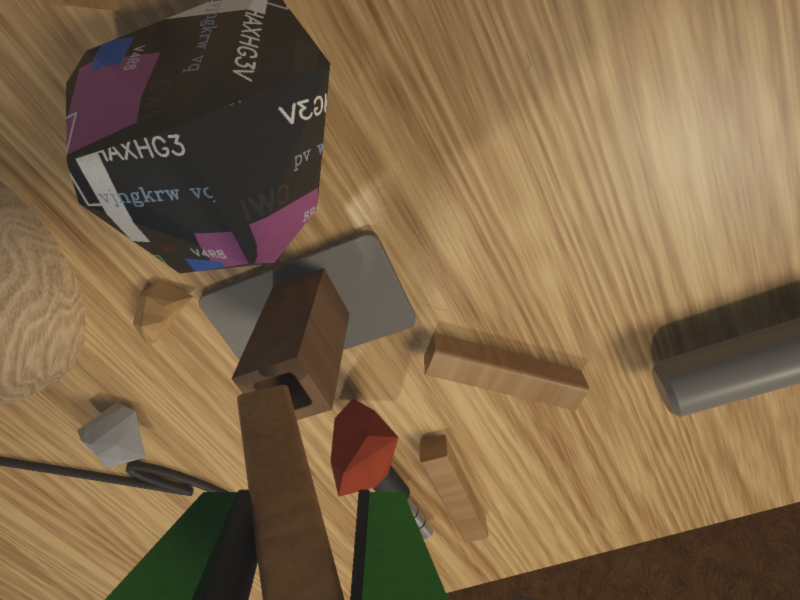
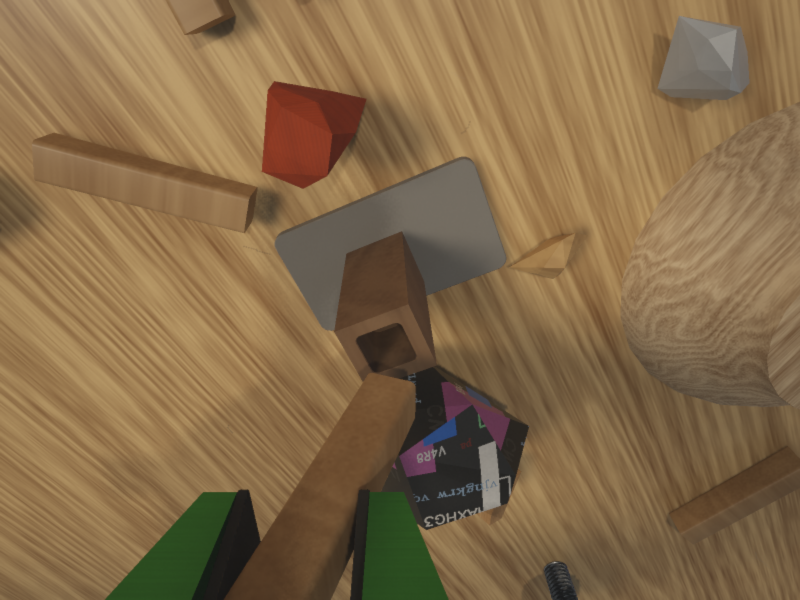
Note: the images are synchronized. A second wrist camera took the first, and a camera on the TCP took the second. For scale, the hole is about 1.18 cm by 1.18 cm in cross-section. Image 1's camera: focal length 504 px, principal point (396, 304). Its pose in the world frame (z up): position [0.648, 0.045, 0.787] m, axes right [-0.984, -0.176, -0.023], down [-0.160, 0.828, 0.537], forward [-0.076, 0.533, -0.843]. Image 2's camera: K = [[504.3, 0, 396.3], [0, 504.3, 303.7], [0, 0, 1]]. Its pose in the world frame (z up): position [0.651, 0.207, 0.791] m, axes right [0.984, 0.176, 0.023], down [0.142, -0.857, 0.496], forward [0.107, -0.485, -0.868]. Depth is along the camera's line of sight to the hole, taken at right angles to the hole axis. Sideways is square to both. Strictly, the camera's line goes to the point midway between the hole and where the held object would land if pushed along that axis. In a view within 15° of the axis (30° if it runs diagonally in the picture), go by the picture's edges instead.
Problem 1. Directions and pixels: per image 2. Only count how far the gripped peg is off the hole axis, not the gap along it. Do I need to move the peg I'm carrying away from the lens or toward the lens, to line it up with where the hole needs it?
I need to move it toward the lens.
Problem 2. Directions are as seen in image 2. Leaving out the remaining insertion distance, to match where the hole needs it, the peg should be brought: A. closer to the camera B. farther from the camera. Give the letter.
A
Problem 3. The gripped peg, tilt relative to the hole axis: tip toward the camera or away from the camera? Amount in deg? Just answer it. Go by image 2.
Toward, 1°
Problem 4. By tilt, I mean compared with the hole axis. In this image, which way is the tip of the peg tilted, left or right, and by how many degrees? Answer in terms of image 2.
Right, 21 degrees
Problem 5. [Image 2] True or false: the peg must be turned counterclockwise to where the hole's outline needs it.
True
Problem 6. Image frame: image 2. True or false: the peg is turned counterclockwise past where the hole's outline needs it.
False
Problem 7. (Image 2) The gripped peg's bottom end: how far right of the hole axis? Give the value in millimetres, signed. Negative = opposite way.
0.9
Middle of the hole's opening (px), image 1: (282, 394)
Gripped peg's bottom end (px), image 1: (265, 408)
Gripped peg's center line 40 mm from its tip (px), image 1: (296, 562)
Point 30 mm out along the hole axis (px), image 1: (251, 494)
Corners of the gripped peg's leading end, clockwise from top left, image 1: (235, 395), (287, 383), (293, 420), (244, 432)
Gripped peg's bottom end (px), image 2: (391, 396)
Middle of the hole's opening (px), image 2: (386, 349)
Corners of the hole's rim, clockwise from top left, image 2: (354, 338), (399, 321), (418, 359), (374, 374)
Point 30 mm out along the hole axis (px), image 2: (387, 439)
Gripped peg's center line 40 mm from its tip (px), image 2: (307, 550)
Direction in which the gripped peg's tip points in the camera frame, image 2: [0.34, -0.49, 0.81]
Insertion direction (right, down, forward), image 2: [-0.02, -0.50, 0.87]
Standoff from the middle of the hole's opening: 10.9 mm
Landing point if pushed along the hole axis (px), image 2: (390, 368)
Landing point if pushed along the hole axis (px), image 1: (276, 377)
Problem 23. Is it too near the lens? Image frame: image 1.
Yes
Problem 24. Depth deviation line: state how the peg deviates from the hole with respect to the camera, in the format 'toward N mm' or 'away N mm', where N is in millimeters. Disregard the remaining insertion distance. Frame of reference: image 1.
toward 5.0 mm
